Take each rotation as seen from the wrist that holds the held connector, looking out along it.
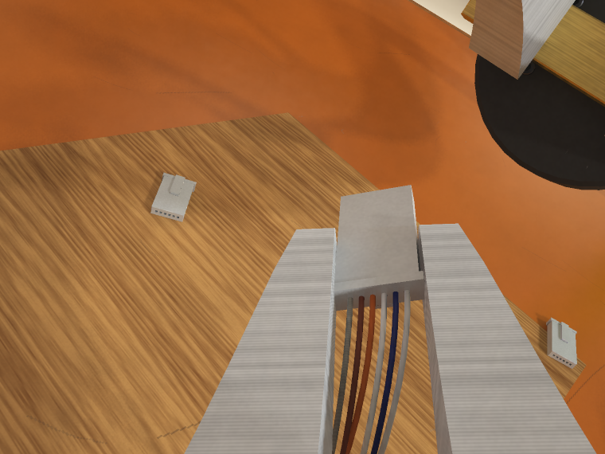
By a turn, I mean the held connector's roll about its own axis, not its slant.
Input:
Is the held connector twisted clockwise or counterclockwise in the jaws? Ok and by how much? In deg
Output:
9.5° counterclockwise
